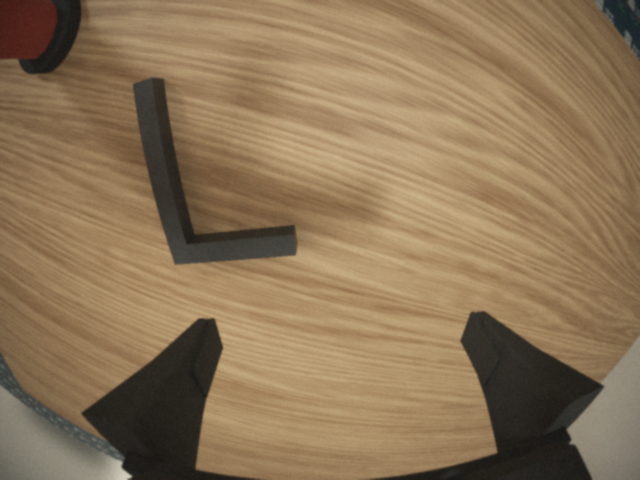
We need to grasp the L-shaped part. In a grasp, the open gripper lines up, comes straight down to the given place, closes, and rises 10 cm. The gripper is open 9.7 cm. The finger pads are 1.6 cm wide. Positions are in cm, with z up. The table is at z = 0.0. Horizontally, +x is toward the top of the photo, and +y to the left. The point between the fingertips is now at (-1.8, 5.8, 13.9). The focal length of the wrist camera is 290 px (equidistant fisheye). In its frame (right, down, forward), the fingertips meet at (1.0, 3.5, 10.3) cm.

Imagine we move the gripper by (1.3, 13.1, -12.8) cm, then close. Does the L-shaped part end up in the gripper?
Yes

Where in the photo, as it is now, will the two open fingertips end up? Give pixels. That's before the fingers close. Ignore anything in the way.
(125, 205) and (224, 199)

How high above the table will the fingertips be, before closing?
1.1 cm

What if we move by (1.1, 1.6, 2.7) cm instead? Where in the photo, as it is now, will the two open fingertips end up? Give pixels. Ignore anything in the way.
(146, 358) and (462, 360)

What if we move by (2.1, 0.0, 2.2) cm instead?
(186, 332) and (508, 322)

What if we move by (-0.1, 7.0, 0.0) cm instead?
(89, 317) and (289, 336)

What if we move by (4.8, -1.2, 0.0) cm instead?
(228, 215) and (522, 216)

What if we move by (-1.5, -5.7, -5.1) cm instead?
(352, 289) and (501, 281)

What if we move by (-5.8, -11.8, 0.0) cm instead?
(464, 399) and (577, 366)

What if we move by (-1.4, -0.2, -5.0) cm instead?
(253, 289) and (426, 286)
